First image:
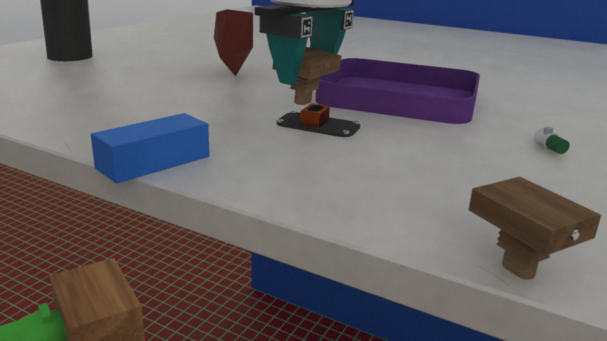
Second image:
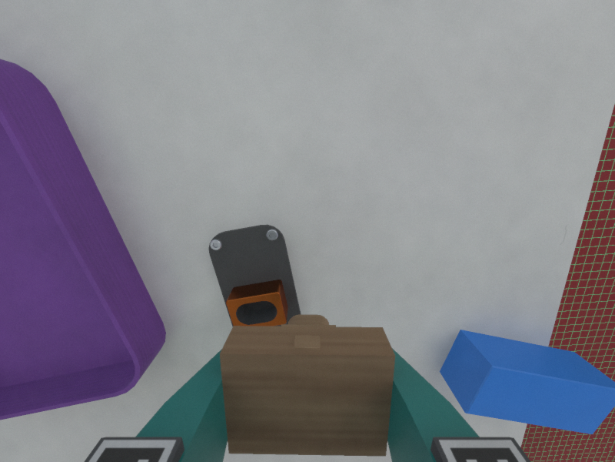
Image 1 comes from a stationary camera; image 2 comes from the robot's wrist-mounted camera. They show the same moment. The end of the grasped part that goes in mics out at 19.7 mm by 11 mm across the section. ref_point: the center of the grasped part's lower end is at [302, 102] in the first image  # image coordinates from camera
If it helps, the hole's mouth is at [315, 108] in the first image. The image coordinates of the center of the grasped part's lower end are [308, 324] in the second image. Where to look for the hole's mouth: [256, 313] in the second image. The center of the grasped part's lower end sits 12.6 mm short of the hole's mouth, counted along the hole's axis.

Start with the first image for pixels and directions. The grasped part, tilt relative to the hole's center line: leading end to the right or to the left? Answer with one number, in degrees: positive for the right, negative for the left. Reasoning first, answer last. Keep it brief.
Leading end at [302, 102]
30 mm back along its center line: [306, 69]
If it were straight, that would be at [303, 69]
The difference has a component of 2.7 px to the right
At about 1.13 px/mm, that's 2.7 / 1.13 = 2.4 mm
Its rear end leans asin(2.4 / 30) = 5° that way, so its leading end points to the left
=> -5

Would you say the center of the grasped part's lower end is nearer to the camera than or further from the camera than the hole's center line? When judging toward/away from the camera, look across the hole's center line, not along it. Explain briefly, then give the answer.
The first image: leading end at [302, 102], hole at [315, 108]
The second image: leading end at [308, 324], hole at [256, 313]
Let g be the gap along the axis, d the offset away from the first image's camera, and s the offset to the right in the first image
s ≈ -12.1 mm
In the first image it looks 4.8 mm out along the axis: 0.96 g + 0.3 d = 4.8
In the second image it looks 25.3 mm across the axis (right is positive): -0.67 d - 0.75 s = 25.3
Solving: g = 12.6 mm, d = -24.2 mm
=> Nearer

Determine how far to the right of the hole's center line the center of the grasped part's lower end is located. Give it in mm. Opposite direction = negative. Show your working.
Leading end at [302, 102], hole at [315, 108]
Gap along the axis ≈ 12.6 mm
Pushed straight in, it lands at [302, 115]
Its miss has a component of 13.0 px to the left
Scale that way ≈ 1.07 px/mm
Offset = 13.0 / 1.07 = 12.1 mm
=> -12.1

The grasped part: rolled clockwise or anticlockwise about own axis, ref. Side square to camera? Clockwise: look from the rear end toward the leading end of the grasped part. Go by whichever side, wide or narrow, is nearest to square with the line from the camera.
Clockwise

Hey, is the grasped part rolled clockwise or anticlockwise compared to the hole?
Clockwise
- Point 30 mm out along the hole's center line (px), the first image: [317, 77]
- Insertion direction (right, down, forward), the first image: [-0.04, 0.92, 0.39]
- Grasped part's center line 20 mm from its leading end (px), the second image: [308, 353]
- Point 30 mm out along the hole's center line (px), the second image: [243, 357]
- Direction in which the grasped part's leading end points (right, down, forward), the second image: [0.02, -0.23, 0.97]
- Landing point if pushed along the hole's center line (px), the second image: [308, 308]

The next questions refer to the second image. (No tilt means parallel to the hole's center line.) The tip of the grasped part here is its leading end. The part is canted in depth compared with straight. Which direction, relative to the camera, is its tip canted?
Away from the camera
